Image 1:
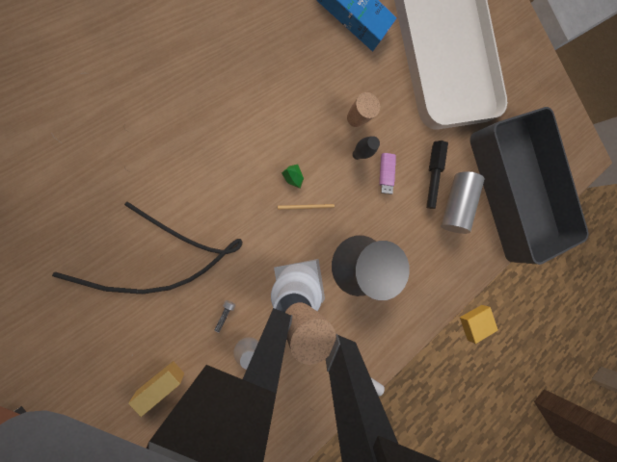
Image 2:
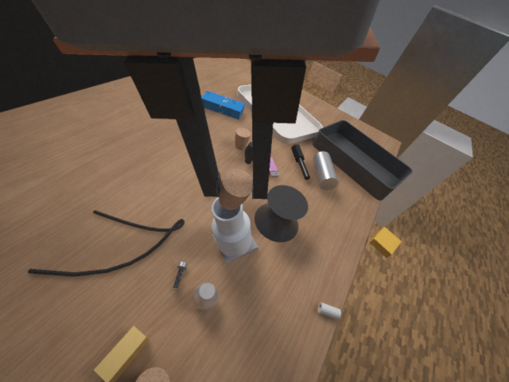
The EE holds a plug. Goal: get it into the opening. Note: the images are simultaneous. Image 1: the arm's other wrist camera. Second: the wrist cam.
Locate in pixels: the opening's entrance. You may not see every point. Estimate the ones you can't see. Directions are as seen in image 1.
x=294, y=311
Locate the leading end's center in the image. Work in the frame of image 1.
x=298, y=317
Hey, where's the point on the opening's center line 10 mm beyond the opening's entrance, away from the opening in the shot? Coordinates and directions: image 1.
x=293, y=316
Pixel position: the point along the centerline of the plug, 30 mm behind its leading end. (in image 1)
x=312, y=339
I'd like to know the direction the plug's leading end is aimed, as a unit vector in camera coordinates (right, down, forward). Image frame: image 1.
[-0.30, -0.13, 0.95]
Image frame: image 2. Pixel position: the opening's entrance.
x=227, y=206
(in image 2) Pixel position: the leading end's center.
x=229, y=200
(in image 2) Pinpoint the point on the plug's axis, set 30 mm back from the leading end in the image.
x=237, y=183
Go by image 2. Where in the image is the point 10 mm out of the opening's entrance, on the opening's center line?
x=225, y=201
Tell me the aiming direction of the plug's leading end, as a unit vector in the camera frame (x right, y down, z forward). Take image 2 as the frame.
[-0.31, 0.49, 0.81]
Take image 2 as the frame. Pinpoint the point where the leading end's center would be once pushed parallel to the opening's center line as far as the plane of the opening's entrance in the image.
x=230, y=206
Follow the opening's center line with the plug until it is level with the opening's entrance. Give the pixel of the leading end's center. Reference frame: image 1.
x=298, y=312
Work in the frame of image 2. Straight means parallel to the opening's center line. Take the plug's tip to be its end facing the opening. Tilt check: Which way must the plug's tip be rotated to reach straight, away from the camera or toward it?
The tip must be rotated 6° toward the camera.
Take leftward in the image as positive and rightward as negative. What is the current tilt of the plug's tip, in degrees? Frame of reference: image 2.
18°
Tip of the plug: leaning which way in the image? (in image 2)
Left
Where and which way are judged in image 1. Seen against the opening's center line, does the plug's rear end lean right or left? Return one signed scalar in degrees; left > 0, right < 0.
-18
